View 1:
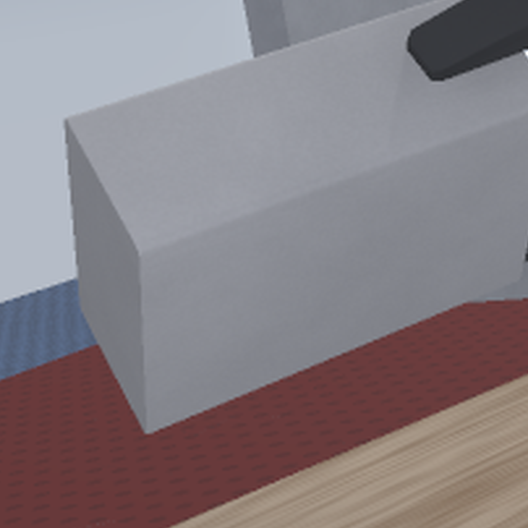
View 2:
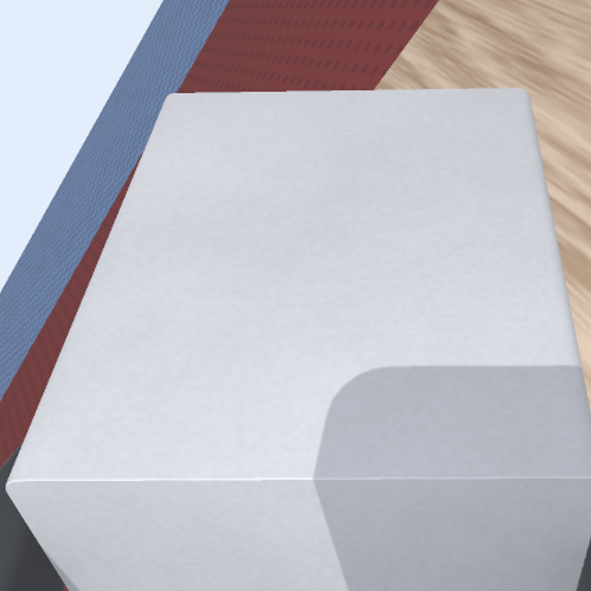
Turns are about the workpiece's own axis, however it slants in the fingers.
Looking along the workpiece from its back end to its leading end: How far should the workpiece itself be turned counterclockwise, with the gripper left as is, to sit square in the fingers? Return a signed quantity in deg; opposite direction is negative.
-2
